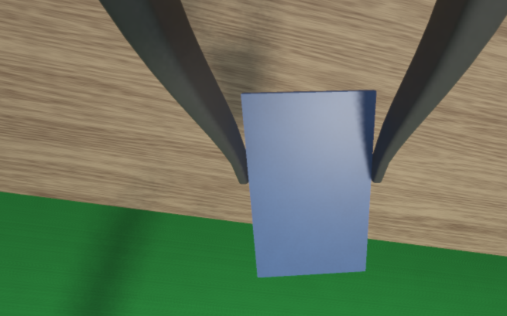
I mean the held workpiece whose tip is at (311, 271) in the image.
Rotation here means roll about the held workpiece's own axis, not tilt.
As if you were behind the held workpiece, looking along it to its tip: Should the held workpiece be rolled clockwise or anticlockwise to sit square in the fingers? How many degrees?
clockwise, 4.8°
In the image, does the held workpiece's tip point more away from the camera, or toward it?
away
